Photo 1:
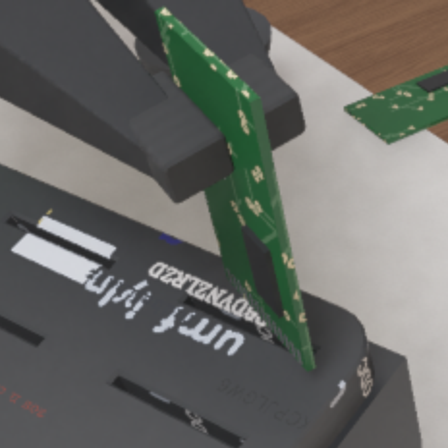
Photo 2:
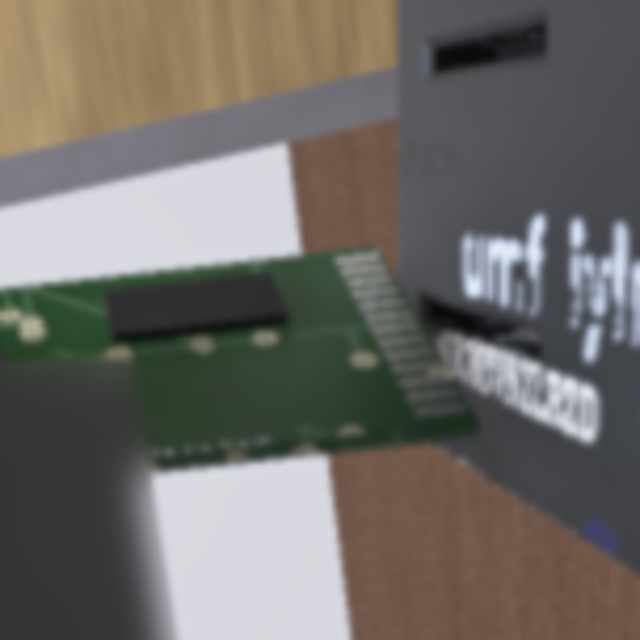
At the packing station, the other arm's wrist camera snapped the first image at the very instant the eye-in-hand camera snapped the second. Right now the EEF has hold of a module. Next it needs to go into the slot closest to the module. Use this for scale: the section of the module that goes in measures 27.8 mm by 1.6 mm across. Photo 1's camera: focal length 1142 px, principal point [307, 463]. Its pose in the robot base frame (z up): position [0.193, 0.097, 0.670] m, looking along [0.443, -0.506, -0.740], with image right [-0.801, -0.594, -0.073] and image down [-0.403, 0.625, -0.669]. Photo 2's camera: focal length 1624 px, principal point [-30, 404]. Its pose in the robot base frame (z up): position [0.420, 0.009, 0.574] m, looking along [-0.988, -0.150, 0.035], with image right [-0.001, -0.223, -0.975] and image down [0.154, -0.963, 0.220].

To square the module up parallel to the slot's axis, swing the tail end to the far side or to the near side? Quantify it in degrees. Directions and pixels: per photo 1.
3° to the near side

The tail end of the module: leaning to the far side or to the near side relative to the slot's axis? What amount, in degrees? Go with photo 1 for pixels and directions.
3° to the far side

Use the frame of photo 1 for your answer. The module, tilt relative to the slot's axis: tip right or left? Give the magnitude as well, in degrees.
3° left

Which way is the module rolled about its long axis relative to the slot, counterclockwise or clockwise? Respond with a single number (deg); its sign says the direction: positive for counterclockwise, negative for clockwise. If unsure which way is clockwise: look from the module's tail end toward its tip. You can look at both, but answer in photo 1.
-23

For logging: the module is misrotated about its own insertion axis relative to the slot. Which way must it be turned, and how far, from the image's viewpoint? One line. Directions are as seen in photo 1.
counterclockwise 23 degrees

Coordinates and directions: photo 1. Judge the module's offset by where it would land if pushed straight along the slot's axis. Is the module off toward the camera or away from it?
toward
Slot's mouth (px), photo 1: [246, 323]
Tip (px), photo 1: [269, 322]
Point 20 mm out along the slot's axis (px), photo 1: [218, 243]
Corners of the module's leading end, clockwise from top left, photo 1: [227, 279], [235, 275], [315, 368], [307, 373]
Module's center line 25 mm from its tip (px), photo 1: [242, 209]
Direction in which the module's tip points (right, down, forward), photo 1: [0.14, 0.59, 0.79]
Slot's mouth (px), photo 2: [472, 329]
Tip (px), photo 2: [423, 333]
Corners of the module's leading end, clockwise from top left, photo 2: [377, 245], [479, 419], [477, 438], [377, 262]
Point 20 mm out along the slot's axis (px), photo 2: [205, 338]
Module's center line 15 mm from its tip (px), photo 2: [231, 354]
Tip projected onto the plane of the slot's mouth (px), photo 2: [452, 332]
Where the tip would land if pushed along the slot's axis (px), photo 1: [272, 330]

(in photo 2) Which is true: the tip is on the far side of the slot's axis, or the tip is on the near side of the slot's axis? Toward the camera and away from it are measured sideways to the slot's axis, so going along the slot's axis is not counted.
Far side

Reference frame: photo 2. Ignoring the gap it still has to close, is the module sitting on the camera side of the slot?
No
